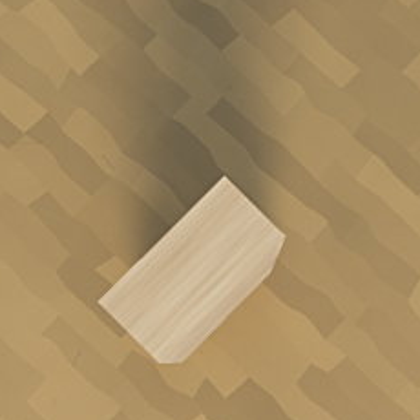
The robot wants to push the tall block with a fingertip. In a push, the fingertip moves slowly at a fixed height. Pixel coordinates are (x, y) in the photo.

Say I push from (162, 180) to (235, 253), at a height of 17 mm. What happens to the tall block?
It slides, and turns clockwise by about 40° (seen from above).
